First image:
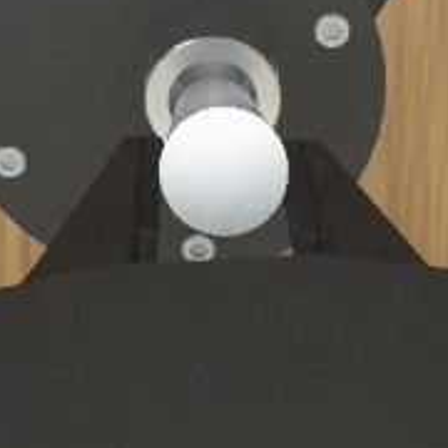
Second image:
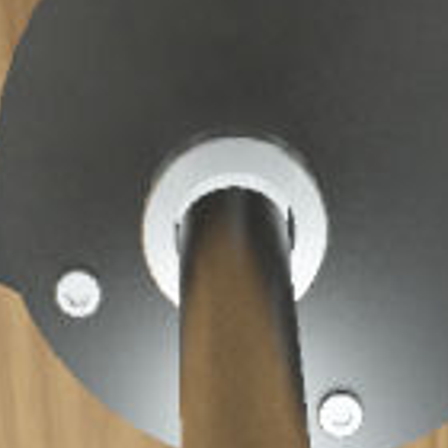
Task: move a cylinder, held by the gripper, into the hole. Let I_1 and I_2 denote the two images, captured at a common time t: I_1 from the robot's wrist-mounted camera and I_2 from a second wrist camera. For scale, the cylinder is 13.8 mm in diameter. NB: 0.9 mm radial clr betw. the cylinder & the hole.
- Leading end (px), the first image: (214, 116)
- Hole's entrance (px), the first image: (212, 101)
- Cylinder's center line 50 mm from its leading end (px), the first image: (219, 146)
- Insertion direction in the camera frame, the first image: [0.03, -0.36, 0.93]
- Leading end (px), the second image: (232, 235)
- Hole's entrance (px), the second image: (234, 234)
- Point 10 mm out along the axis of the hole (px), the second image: (236, 250)
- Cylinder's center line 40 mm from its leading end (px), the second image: (244, 437)
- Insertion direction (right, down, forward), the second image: [0.02, -0.41, 0.91]
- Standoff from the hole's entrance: 0.5 cm
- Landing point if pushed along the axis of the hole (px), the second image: (232, 228)
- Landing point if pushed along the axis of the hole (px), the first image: (214, 105)

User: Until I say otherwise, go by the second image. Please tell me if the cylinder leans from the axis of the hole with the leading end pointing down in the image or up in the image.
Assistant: Up

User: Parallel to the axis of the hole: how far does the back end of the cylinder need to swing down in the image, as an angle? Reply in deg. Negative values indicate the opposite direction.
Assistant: -21

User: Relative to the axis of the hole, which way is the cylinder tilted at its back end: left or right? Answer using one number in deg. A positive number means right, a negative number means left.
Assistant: 1

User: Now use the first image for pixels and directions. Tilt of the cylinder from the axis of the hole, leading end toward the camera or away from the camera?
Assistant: Away
